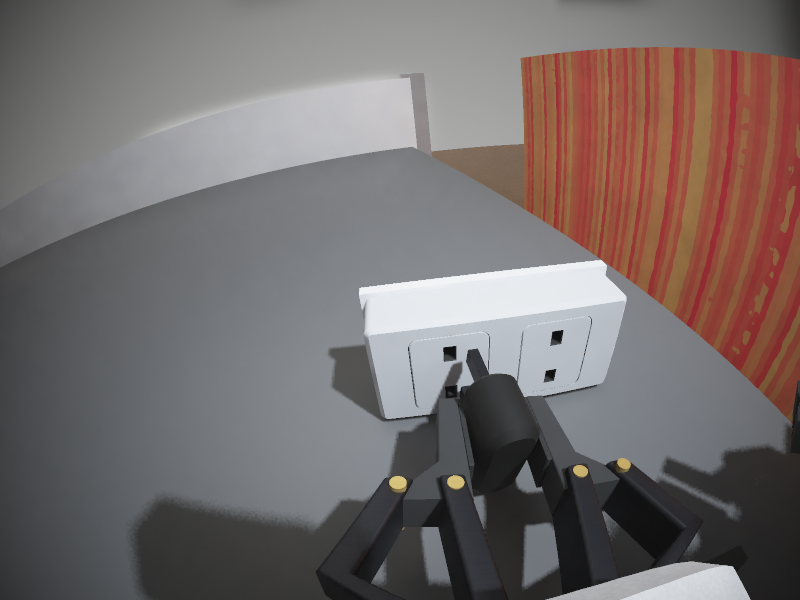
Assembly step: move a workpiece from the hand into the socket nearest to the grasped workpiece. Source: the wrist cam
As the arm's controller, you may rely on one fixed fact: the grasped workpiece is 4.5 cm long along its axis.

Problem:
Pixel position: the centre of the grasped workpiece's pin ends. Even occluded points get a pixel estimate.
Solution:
(467, 372)
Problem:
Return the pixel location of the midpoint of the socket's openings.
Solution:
(450, 373)
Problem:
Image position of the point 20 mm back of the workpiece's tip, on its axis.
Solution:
(483, 412)
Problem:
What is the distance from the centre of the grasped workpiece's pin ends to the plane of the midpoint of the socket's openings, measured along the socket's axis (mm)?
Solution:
3.9
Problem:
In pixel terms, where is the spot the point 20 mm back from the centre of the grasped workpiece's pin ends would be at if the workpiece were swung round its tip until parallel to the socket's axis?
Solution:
(477, 409)
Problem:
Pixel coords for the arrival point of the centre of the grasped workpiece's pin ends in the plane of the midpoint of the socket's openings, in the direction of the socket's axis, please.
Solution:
(465, 366)
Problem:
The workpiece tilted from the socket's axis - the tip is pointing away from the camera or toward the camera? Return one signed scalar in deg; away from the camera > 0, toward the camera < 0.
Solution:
-8
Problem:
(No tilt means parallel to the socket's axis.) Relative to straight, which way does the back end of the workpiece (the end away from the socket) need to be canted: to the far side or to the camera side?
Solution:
Camera side
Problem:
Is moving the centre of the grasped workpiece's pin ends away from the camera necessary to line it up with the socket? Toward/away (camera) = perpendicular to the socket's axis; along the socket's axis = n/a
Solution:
yes
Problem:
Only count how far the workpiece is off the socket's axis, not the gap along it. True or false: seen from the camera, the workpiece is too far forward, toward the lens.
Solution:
True
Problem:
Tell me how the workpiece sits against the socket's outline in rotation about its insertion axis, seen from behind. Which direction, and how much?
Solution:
Clockwise, 6 degrees
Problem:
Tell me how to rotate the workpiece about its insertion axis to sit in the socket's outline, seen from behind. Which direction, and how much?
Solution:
Counterclockwise, 6 degrees
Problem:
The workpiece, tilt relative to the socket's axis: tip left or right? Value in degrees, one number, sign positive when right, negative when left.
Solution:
-5
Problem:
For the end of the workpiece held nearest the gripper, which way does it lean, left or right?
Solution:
right
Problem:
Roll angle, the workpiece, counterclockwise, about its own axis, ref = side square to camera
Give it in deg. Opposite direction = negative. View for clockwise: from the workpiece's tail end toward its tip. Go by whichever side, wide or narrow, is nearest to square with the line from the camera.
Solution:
-21
